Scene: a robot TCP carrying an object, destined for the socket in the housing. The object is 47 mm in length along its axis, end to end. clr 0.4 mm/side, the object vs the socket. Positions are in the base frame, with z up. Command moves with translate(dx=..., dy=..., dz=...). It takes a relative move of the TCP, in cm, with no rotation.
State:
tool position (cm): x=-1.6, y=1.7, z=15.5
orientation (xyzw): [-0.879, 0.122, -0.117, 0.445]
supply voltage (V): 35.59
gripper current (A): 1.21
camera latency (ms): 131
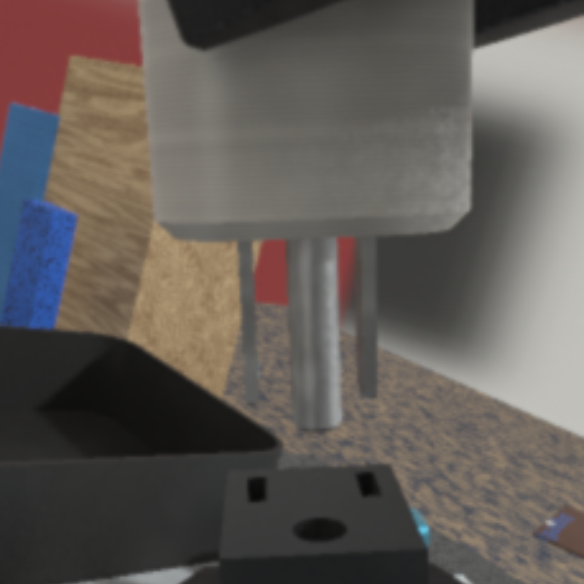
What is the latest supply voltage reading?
35.59 V
